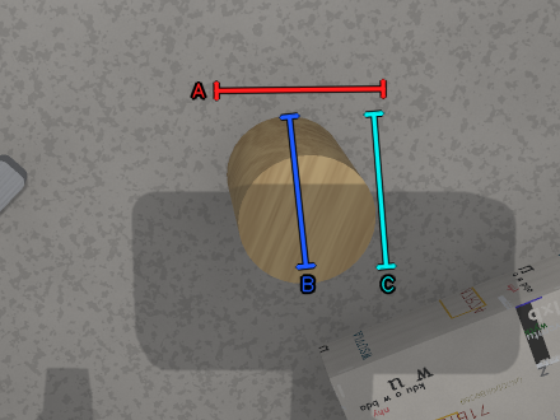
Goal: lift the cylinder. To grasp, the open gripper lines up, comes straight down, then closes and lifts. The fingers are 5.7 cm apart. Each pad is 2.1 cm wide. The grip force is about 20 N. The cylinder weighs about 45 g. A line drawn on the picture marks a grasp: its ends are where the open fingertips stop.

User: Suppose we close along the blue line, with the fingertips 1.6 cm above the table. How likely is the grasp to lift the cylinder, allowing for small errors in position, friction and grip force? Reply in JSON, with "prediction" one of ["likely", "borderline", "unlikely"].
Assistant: {"prediction": "likely"}
